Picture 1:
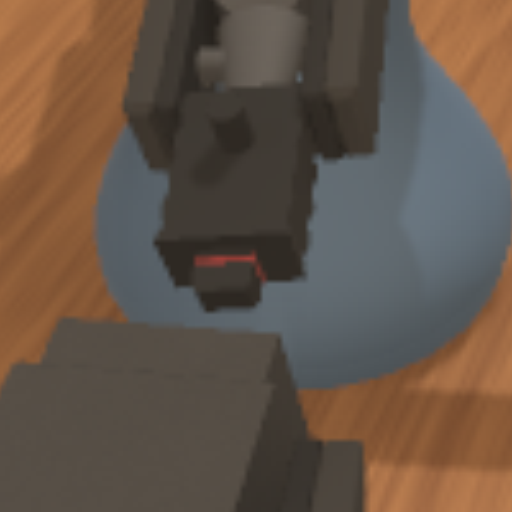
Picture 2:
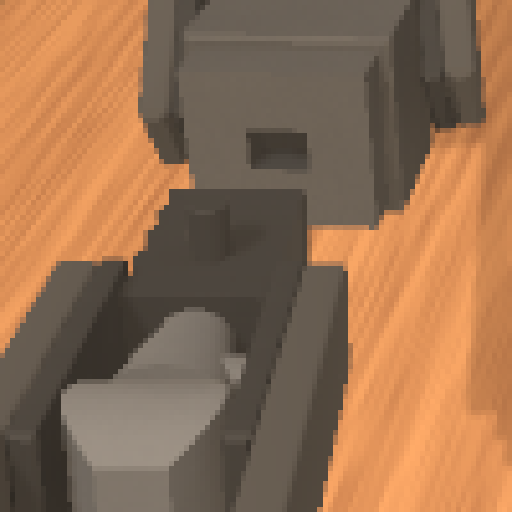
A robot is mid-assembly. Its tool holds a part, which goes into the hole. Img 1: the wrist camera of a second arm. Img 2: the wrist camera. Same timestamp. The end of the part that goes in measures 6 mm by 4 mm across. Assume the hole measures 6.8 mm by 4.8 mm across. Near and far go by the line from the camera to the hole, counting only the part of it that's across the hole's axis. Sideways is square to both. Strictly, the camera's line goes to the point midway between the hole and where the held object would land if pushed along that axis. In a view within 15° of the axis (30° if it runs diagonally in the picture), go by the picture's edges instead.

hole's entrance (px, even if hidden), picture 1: x=191, y=388
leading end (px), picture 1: x=224, y=300
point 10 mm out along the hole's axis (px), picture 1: x=221, y=305
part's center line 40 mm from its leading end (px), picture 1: x=269, y=16
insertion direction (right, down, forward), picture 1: [-0.17, 0.71, -0.68]
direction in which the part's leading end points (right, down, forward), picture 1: [-0.03, 0.76, -0.65]
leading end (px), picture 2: x=248, y=204
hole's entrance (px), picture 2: x=278, y=150
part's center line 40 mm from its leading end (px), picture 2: x=157, y=433
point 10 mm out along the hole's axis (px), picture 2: x=250, y=197
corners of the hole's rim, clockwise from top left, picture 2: x=245, y=130, x=306, y=132, x=310, y=171, x=250, y=169
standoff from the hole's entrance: 10.9 mm
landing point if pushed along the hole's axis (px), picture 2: x=278, y=153
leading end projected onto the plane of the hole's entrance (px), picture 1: x=192, y=390
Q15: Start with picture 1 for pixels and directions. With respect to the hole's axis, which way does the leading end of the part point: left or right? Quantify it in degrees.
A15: right, 9°
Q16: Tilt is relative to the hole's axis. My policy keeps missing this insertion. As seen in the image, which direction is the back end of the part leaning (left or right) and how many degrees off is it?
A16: Left, 9 degrees
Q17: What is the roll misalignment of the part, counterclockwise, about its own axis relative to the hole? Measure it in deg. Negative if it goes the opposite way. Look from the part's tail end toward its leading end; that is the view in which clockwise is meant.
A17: -2
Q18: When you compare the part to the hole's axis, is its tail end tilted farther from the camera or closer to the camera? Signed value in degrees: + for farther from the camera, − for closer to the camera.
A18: 0
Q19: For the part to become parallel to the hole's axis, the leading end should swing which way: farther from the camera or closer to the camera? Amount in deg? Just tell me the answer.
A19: 0°
